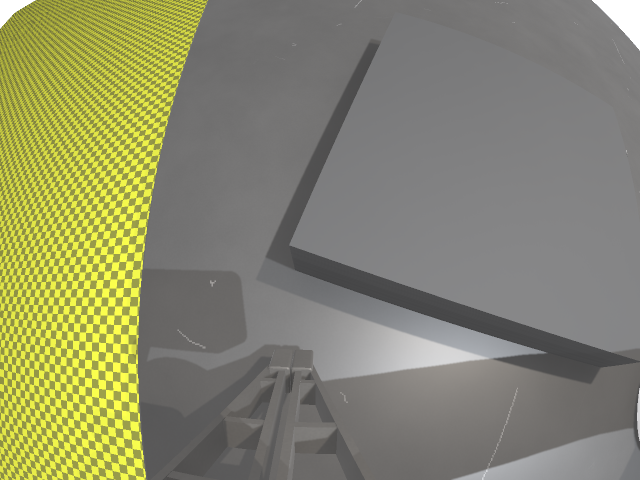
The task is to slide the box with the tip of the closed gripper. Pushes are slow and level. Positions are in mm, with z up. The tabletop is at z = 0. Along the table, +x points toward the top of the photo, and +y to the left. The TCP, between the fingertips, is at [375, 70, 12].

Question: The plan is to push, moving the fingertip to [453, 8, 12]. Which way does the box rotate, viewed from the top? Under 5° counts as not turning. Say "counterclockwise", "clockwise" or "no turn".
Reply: clockwise

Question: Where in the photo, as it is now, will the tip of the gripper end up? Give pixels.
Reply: [425, 190]

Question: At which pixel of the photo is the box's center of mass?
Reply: [511, 161]

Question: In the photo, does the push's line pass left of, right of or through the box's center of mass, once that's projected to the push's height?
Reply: Left of it
